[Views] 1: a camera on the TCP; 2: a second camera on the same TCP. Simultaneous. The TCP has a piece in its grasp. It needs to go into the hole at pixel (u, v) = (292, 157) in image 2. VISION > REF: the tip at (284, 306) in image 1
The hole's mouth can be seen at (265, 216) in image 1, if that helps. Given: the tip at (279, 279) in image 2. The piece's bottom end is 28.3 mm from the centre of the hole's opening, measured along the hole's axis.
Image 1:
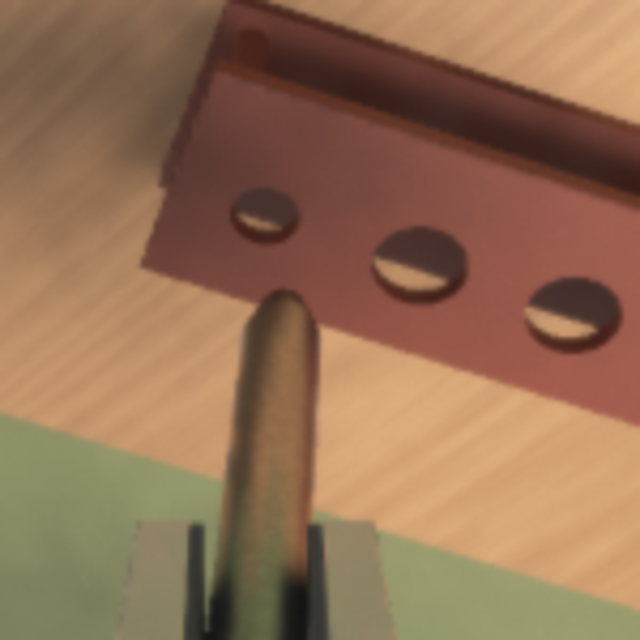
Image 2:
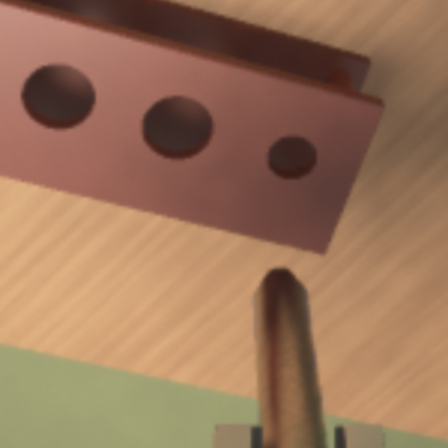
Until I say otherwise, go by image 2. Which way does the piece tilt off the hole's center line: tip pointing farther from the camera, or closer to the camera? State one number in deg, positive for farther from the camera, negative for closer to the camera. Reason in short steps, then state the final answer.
If it were straight, the piece would be seen about 36° from end-on
It's seen about 36° from end-on
Its rear end leans 36 - 36 = 0°
Final answer: 0

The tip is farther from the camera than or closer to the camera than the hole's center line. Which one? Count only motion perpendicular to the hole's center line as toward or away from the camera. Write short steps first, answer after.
Image 2: tip at (279, 279), hole at (292, 157)
Image 1: tip at (284, 306), hole at (265, 216)
Let g be the gap along the axis, d the offset away from image 2's camera, and s the offset to the right in image 2
s ≈ -4.9 mm
In image 2 it looks 20.7 mm out along the axis: 0.5 g + 0.86 d + 0.02 s = 20.7
In image 1 it looks 10.5 mm out along the axis: 0.6 g - 0.78 d + 0.14 s = 10.5
Solving: g = 28.5 mm, d = 7.6 mm
Final answer: farther

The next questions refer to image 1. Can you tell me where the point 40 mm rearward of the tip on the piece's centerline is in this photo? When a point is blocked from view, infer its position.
(261, 576)

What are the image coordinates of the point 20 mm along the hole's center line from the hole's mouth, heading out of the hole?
(255, 310)

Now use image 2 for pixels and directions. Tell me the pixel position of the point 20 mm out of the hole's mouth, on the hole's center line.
(299, 213)

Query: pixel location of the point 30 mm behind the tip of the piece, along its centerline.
(290, 402)

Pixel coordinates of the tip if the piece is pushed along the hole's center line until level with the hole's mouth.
(271, 193)

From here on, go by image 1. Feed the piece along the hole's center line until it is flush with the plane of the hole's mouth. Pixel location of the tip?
(295, 171)

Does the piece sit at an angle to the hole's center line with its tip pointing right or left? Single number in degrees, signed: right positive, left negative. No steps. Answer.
0

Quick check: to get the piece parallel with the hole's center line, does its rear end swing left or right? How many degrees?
0°
